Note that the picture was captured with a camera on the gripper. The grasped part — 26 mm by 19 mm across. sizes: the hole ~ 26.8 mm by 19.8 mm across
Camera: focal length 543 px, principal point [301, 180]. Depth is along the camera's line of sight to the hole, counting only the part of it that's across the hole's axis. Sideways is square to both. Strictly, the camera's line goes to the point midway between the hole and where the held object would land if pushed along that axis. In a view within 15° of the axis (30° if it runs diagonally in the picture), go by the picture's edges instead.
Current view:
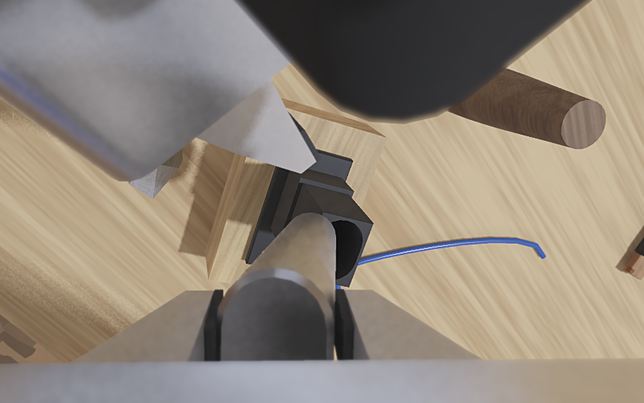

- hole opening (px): [336, 250]
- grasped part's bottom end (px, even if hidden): [310, 247]
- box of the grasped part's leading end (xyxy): [288, 215, 332, 278]
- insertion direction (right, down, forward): [-0.21, -0.32, 0.92]
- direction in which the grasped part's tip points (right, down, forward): [0.07, -0.02, 1.00]
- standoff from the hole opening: 12 mm
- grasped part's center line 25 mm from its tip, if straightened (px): [327, 279]
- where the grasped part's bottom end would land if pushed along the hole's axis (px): [303, 234]
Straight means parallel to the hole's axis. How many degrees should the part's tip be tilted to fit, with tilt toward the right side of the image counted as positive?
-5°
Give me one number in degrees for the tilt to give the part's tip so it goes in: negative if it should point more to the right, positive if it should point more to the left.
+5°
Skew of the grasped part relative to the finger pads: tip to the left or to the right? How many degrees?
6° right
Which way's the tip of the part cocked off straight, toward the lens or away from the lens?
Away
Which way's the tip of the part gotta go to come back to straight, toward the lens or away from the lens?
Toward
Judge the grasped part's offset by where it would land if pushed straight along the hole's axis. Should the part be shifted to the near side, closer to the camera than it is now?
No
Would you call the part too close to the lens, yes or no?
Yes
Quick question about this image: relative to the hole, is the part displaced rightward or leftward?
It's displaced leftward.
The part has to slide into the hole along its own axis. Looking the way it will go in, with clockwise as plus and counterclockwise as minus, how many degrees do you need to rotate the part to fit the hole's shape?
+16°
